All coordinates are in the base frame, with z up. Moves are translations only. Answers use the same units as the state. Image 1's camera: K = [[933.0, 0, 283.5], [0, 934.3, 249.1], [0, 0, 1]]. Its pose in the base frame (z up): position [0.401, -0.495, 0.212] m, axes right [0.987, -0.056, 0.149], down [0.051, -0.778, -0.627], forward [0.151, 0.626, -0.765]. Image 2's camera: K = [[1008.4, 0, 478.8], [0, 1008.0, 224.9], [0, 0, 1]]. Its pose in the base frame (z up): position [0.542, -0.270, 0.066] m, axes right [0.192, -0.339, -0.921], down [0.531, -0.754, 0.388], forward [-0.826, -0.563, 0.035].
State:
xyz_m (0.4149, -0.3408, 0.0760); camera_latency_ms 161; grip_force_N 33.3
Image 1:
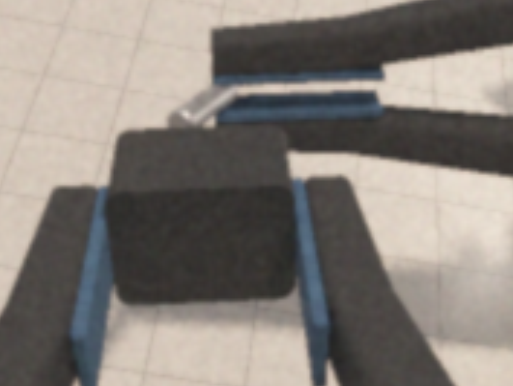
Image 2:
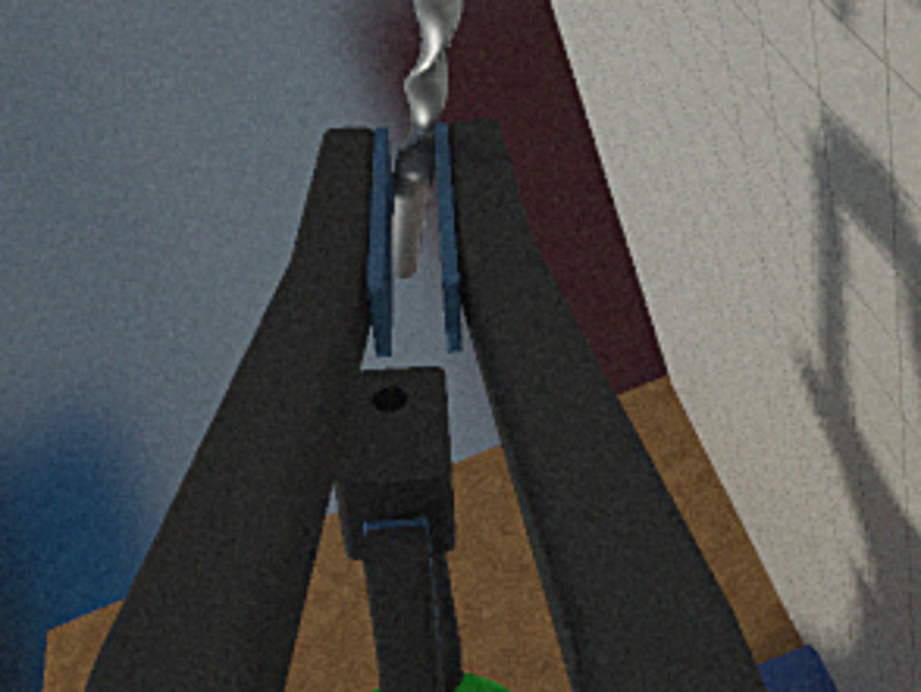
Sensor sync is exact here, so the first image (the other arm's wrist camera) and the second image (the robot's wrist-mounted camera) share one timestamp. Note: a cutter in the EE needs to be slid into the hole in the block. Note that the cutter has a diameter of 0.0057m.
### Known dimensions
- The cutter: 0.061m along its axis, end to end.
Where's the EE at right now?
(0.4149, -0.3408, 0.0760)
